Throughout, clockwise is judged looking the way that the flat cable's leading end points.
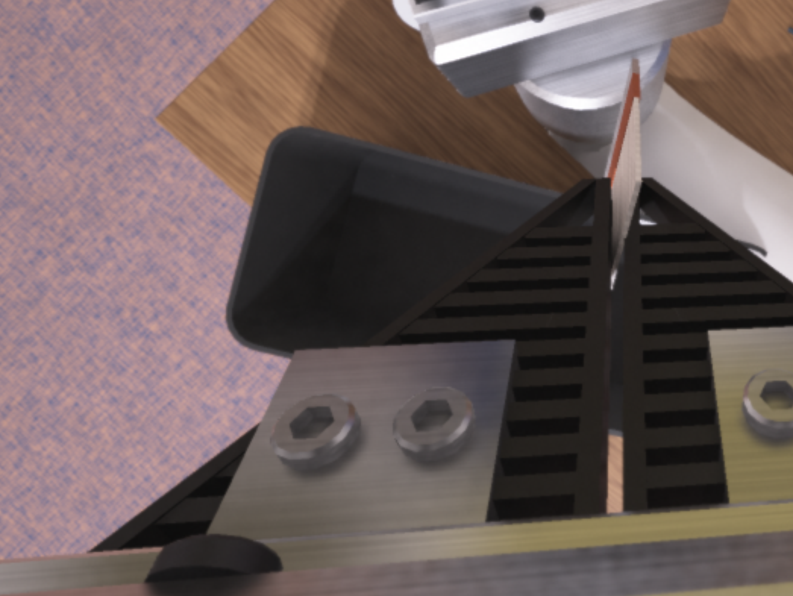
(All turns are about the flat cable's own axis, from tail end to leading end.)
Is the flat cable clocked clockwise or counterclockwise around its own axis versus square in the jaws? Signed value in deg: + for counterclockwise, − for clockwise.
-14
